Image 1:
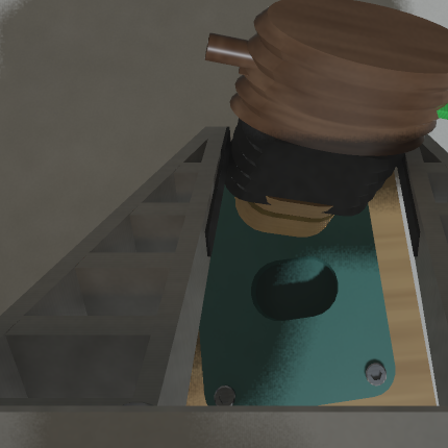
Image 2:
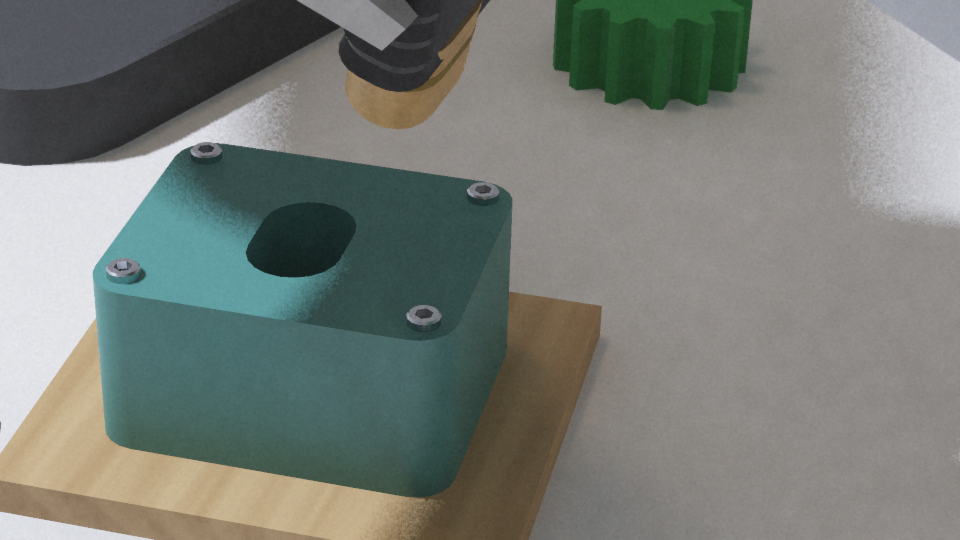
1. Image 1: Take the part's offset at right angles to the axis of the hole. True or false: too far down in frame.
False

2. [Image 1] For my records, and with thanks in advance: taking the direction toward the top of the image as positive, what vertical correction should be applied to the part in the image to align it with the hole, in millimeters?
-17.8 mm

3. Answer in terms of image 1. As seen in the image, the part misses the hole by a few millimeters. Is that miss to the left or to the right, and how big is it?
To the left, 1.9 mm

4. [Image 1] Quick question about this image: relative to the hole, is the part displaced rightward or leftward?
It's displaced leftward.

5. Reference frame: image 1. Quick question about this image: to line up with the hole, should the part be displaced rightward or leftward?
It should be displaced rightward.

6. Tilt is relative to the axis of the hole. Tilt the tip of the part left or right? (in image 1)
Right

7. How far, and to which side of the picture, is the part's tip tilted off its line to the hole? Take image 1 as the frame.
16° to the left

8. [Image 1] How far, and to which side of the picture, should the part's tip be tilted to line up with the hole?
16° to the right

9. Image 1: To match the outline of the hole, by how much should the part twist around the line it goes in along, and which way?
Anticlockwise, 12°.

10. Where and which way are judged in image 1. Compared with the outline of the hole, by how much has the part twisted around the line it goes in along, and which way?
Clockwise, 12°.

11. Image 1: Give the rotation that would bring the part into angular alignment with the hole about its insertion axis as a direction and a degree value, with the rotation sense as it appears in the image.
anticlockwise 12 deg

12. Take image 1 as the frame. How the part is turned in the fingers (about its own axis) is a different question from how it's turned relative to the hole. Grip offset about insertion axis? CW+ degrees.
+2°

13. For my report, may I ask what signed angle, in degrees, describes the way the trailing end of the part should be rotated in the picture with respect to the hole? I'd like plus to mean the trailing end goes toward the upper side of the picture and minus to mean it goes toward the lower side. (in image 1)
-16°
